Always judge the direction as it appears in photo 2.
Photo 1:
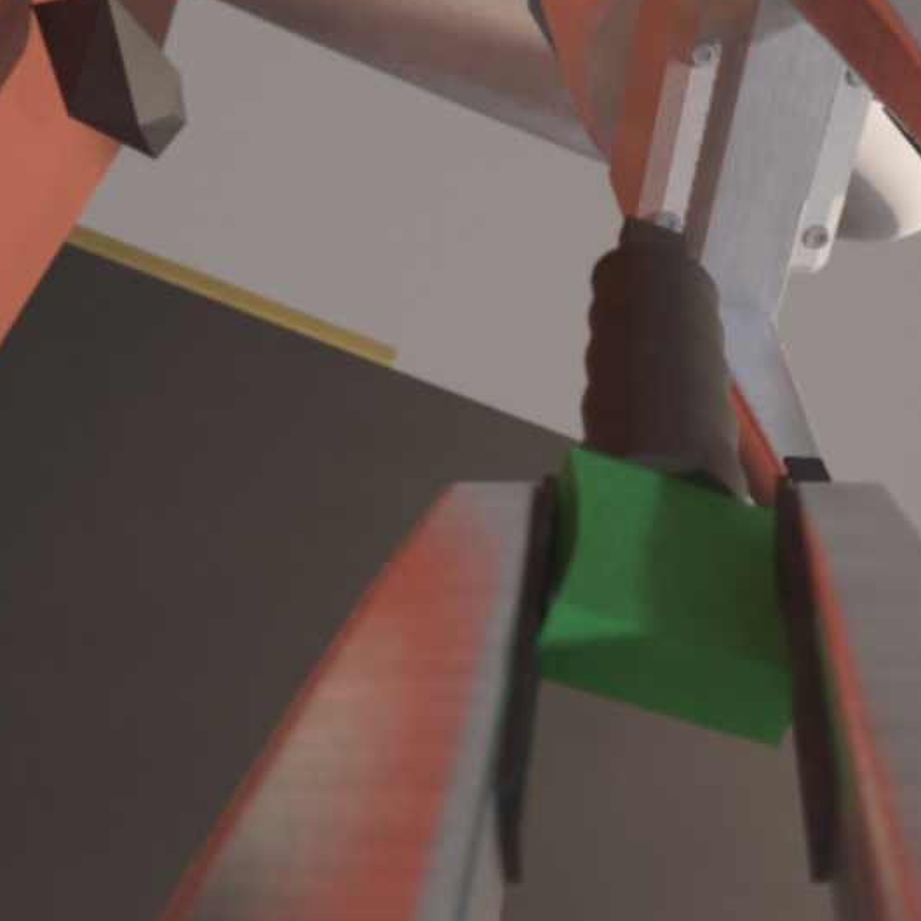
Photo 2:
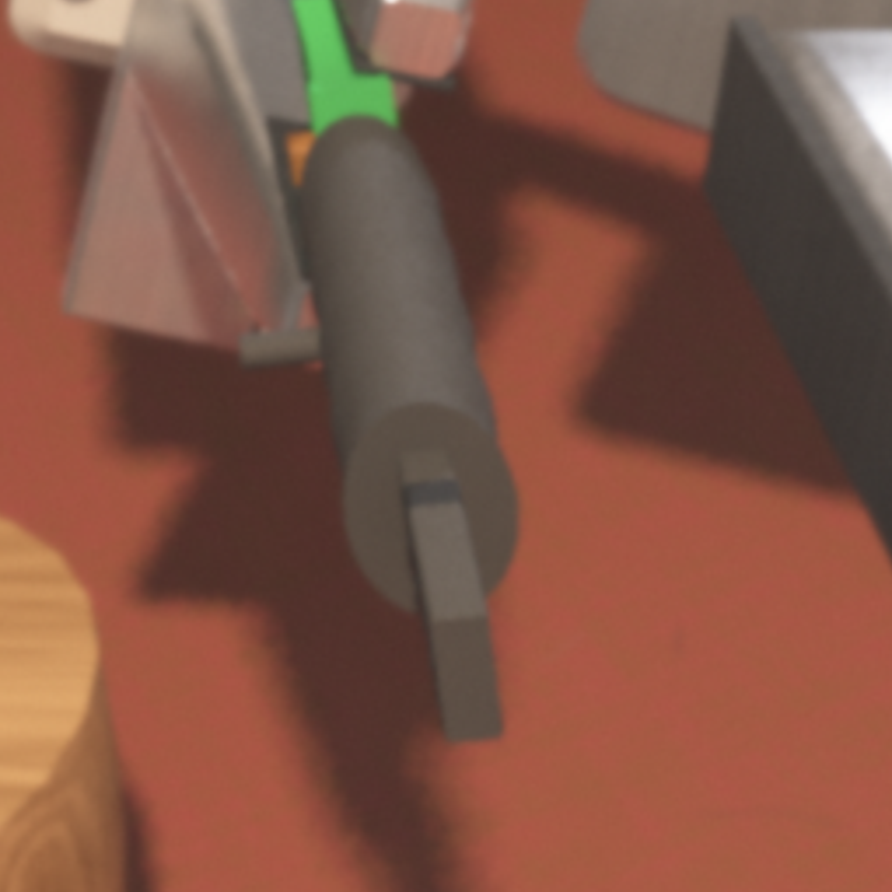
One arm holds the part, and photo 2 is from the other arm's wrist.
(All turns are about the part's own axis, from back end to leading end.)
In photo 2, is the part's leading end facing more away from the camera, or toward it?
toward
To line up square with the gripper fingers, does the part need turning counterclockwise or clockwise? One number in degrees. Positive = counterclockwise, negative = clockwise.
-20.9
